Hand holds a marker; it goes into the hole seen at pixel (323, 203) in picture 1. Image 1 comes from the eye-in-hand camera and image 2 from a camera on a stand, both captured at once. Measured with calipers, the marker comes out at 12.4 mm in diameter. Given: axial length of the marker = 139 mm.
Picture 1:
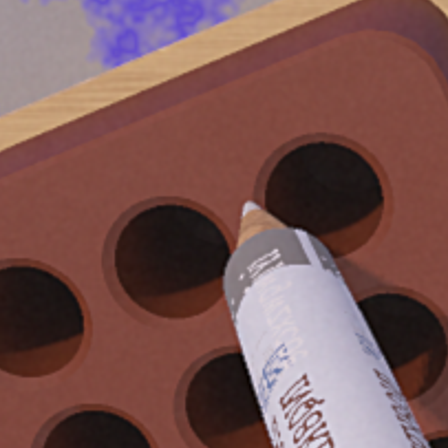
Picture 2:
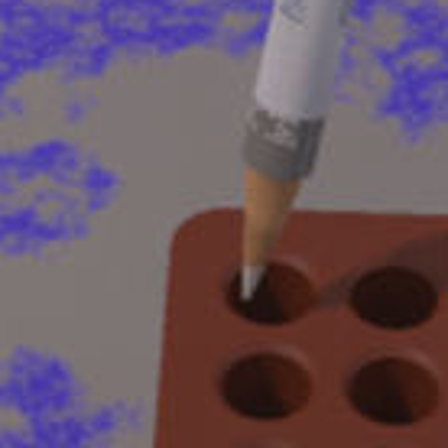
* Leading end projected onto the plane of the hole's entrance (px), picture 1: (255, 197)
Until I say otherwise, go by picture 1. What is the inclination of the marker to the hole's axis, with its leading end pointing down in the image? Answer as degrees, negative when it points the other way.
-6
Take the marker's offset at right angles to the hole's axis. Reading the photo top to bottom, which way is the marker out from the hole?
Toward the top
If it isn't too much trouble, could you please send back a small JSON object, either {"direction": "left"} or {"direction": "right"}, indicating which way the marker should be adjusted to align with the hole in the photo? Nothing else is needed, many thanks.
{"direction": "right"}
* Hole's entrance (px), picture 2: (270, 287)
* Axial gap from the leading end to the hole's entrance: 5.6 mm
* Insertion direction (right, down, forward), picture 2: [0.03, 0.83, 0.56]
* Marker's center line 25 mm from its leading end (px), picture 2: (274, 174)
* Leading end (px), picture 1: (249, 206)
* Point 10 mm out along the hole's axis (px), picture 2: (270, 246)
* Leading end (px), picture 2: (246, 296)
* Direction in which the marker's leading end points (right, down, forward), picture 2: [-0.17, 0.90, 0.39]
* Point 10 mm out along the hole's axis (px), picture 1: (315, 220)
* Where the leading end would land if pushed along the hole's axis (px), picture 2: (246, 319)
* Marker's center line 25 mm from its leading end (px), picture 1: (277, 273)
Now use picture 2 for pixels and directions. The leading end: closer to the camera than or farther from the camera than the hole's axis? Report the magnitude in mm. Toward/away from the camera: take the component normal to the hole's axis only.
7.6 mm closer
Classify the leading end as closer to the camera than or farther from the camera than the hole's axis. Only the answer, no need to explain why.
Closer
